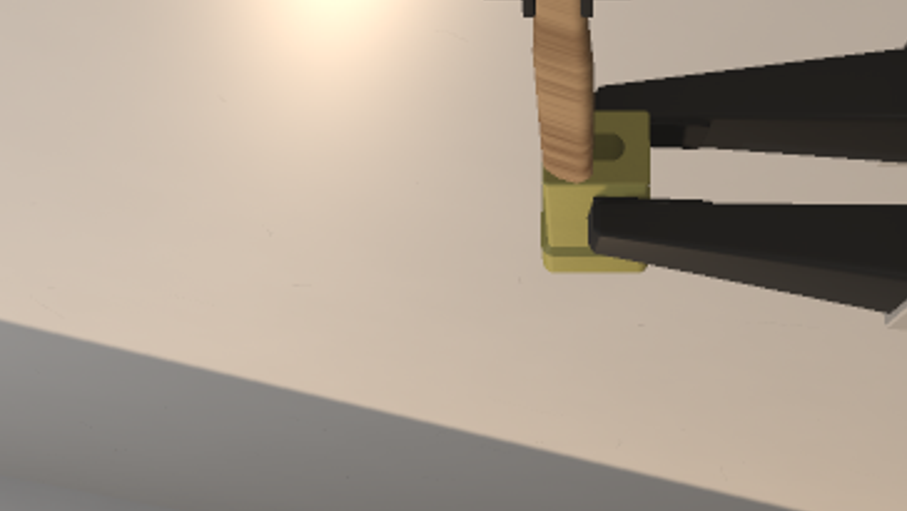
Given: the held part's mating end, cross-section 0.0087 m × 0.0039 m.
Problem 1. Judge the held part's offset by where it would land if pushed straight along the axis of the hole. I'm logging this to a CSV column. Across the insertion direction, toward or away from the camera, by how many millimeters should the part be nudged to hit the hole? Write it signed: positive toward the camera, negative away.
-12.2

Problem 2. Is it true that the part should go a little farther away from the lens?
Yes

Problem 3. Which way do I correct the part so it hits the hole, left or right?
right

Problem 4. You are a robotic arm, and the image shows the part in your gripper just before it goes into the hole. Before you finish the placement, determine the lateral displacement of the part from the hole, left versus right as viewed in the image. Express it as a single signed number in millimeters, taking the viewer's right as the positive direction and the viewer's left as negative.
-5.0 mm

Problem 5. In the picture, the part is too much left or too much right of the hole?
Too much left

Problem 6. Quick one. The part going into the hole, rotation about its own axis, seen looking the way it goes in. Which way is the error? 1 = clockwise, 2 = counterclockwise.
1
